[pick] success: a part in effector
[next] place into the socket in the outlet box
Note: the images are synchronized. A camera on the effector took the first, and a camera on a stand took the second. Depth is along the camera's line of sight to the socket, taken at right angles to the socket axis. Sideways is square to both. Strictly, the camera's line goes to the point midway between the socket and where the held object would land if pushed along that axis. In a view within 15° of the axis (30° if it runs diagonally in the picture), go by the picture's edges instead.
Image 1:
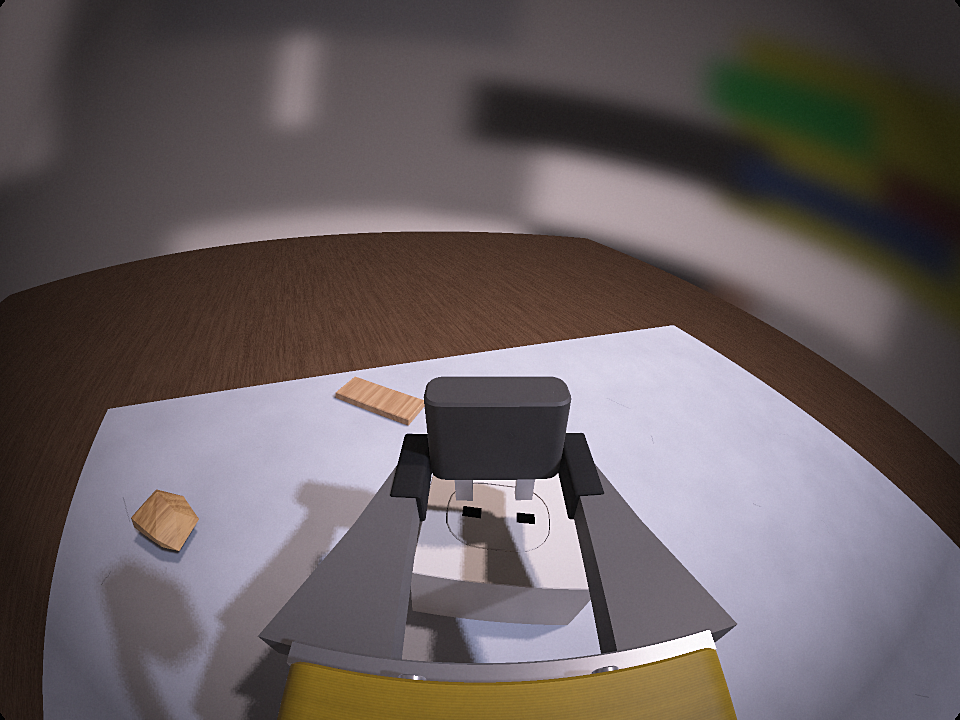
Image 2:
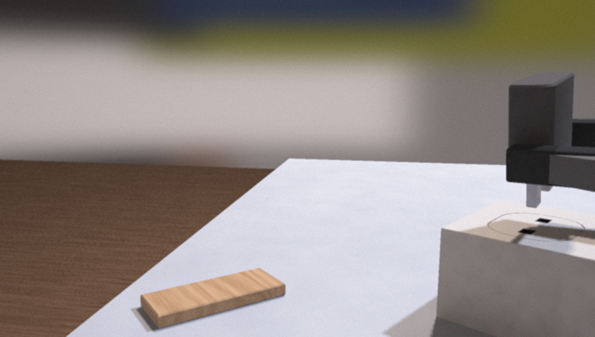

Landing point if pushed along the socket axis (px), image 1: (489, 517)
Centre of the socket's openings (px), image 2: (535, 225)
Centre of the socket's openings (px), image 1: (499, 515)
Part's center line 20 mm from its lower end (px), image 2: (541, 150)
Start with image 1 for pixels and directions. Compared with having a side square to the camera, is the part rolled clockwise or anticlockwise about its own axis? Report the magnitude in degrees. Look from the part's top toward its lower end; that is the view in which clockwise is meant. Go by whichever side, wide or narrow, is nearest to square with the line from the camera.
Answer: Anticlockwise, 3°
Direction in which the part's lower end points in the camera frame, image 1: [0.00, 0.88, 0.47]
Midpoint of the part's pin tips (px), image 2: (540, 197)
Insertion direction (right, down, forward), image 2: [0.00, 0.98, 0.17]
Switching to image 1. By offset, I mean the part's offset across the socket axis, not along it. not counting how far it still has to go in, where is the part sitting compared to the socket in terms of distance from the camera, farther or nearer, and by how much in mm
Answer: nearer, 2.4 mm
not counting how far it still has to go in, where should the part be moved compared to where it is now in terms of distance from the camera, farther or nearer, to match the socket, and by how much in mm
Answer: farther, 2.4 mm
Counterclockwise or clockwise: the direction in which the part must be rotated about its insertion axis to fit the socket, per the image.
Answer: clockwise
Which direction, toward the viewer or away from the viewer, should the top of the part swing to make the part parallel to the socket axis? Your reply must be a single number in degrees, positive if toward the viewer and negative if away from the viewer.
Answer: 0
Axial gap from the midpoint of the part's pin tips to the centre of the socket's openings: 13.4 mm
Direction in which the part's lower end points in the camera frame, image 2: [0.09, 0.96, 0.25]
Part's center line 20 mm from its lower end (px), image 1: (495, 459)
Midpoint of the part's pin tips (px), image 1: (494, 497)
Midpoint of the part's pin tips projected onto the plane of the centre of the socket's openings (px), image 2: (537, 228)
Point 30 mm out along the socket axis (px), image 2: (541, 155)
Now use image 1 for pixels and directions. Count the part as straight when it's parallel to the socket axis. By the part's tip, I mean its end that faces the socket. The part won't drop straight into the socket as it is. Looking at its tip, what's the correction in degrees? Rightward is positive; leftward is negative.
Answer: -7°
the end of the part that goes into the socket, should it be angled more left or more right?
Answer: left
